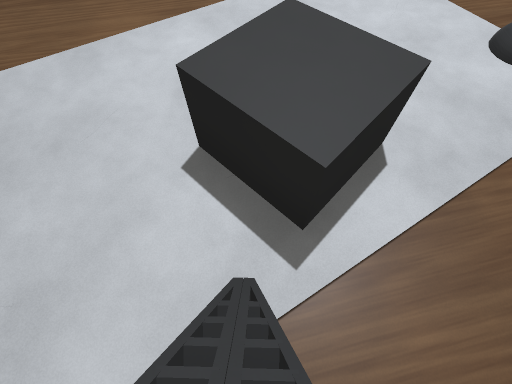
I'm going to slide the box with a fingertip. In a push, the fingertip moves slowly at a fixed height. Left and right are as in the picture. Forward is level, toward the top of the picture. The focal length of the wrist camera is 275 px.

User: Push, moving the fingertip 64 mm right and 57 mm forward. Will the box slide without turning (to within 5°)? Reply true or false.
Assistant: false
